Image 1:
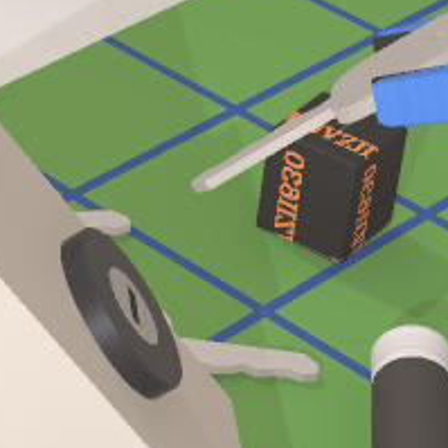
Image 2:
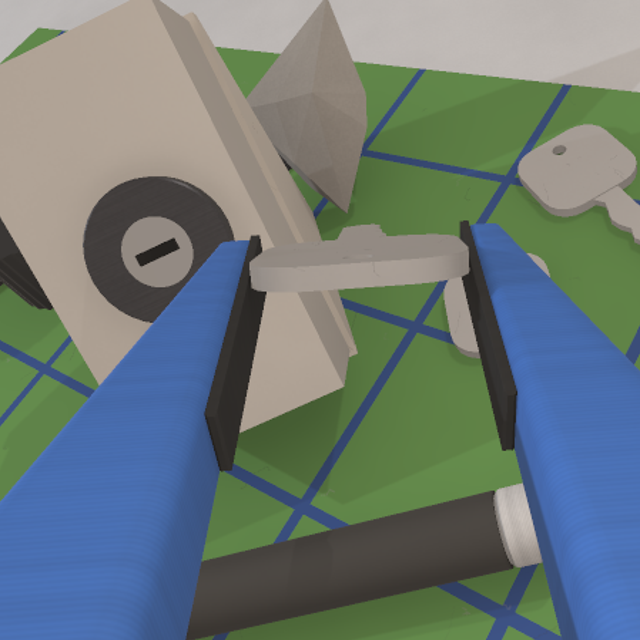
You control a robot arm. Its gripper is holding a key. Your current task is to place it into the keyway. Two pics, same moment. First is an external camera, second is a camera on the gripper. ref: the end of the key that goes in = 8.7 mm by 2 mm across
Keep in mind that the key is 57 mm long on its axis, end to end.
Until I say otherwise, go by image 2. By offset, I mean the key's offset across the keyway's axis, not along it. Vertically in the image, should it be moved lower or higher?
Lower
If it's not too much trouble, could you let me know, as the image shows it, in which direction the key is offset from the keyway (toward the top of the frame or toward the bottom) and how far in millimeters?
Toward the top of the frame, 5 mm
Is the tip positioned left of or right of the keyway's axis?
right
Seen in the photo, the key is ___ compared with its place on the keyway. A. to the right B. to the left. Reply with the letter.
A
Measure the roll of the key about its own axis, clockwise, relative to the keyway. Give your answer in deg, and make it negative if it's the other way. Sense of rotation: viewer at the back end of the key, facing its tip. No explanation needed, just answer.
21
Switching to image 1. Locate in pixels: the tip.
(194, 186)
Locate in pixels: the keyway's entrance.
(133, 305)
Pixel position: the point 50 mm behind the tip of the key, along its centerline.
(434, 47)
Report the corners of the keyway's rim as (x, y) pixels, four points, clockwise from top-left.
(126, 284), (134, 294), (140, 327), (132, 317)
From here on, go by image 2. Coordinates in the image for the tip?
(367, 229)
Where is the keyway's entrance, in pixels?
(157, 252)
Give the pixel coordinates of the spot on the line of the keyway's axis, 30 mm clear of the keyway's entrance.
(104, 274)
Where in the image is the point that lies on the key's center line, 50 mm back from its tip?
(360, 266)
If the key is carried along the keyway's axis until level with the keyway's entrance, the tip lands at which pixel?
(368, 225)
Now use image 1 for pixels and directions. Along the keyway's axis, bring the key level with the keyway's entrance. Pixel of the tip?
(149, 213)
